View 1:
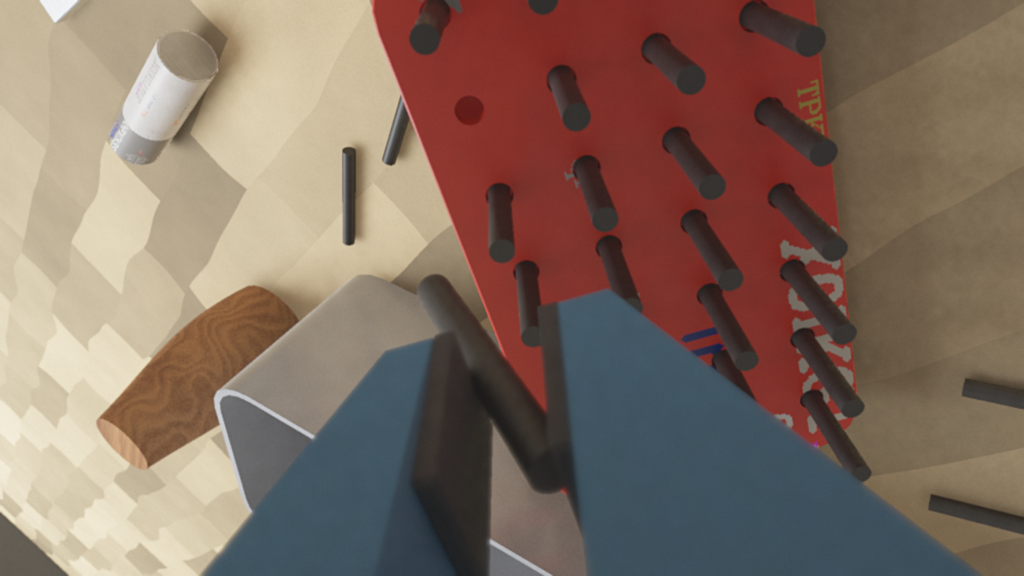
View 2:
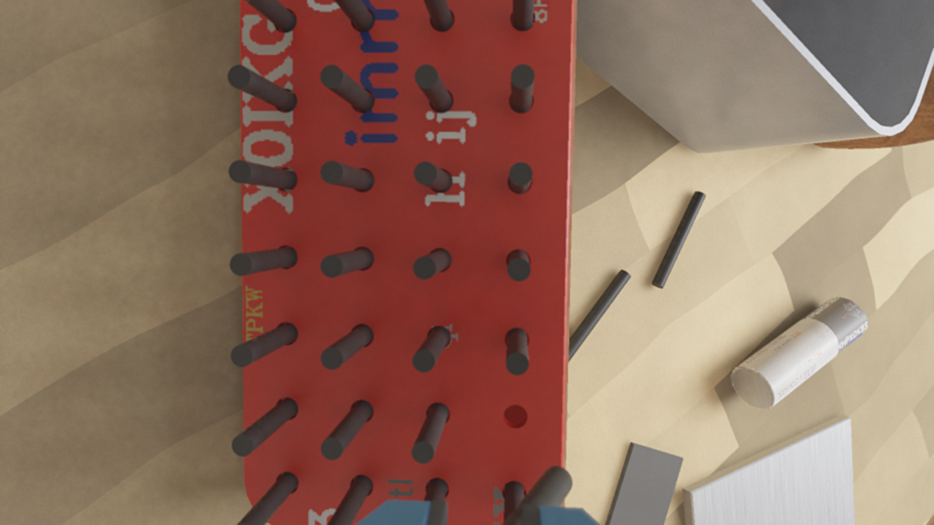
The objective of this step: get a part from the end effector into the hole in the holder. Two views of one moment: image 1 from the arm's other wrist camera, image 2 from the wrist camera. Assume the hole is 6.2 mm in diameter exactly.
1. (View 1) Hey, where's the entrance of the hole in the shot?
(469, 110)

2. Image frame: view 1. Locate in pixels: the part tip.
(434, 290)

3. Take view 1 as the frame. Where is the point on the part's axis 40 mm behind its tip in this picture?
(540, 451)

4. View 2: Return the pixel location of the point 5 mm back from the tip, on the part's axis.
(549, 492)

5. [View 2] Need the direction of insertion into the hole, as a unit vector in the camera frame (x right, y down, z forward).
[0.07, -0.07, 1.00]

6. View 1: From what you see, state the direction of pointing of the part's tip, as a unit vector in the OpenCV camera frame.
[-0.34, -0.36, 0.87]

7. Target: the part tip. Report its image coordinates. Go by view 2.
(557, 480)

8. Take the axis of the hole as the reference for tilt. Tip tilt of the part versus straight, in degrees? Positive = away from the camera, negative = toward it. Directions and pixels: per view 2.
+2°

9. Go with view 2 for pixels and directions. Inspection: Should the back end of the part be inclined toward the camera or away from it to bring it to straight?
The back end should be inclined 2° away from the camera.

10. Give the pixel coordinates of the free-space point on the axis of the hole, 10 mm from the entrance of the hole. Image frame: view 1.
(468, 124)

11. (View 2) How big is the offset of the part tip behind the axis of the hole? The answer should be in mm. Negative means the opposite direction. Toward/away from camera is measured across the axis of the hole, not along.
-7.1

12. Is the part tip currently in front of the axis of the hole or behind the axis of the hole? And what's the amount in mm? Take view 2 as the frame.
in front, 7.1 mm

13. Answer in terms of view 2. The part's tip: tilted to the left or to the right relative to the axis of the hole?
right

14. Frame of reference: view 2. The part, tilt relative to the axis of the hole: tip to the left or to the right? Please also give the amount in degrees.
right, 19°

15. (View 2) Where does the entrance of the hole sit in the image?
(515, 416)

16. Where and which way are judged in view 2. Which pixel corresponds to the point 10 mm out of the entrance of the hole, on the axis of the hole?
(515, 429)

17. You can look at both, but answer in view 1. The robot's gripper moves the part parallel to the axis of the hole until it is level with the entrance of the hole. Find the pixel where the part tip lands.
(452, 155)

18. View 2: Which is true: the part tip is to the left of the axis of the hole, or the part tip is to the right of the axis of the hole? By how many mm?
right, 7.4 mm

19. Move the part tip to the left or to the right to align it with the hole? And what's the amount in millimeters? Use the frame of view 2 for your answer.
left, 7.4 mm

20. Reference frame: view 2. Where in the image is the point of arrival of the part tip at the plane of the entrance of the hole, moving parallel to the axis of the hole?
(542, 387)

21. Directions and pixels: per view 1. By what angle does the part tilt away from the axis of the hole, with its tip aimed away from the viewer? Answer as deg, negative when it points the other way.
+8

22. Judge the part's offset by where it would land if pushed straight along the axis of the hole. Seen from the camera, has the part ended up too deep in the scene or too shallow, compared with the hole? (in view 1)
Too deep

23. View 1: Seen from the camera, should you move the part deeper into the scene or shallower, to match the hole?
Shallower
